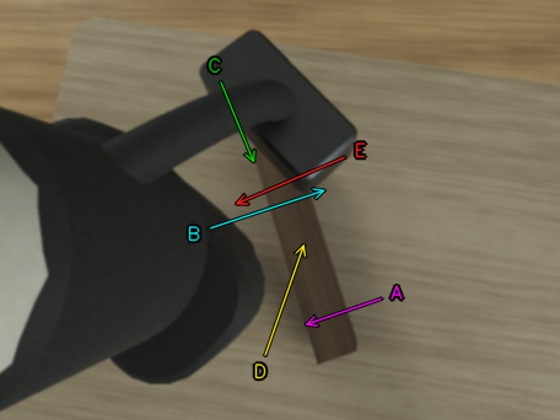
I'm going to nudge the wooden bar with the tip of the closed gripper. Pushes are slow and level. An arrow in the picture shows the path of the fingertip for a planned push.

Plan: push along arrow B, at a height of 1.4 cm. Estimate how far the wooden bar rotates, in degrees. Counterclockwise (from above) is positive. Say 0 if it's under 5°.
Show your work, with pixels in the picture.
The push goes from (210, 228) to (323, 190).
In the picture, it goes mostly right.
The center of mass is at (305, 246).
The push's line passes above the center of mass.
Pushing right, above the center of mass, turns it clockwise.
Answer: -36
